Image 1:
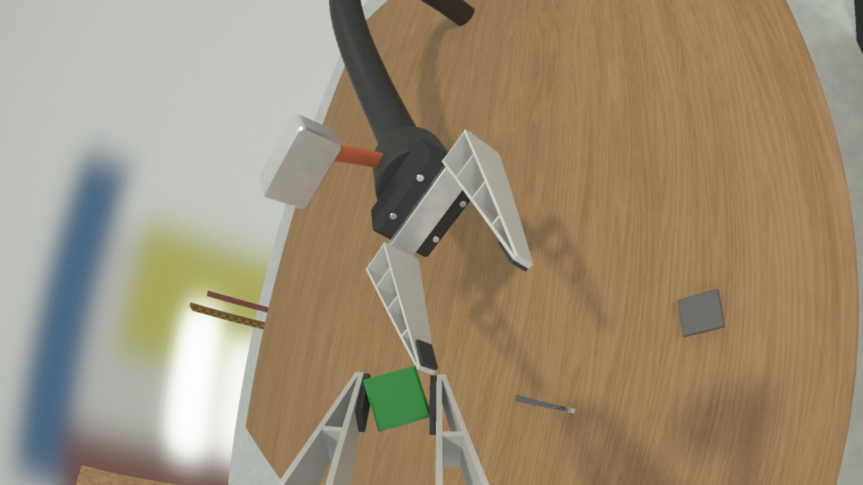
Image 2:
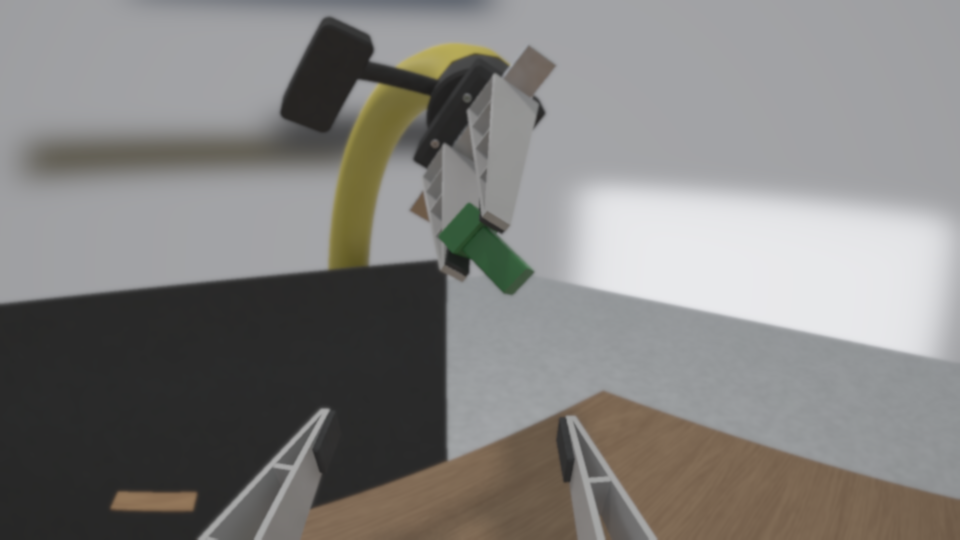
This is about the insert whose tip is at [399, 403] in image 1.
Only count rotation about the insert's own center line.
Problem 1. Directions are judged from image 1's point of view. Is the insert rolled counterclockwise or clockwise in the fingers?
Counterclockwise

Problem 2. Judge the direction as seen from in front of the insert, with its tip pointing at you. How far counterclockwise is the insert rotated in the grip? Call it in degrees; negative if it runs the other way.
-18

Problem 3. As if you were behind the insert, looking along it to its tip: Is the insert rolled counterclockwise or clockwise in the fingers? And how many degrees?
18° counterclockwise
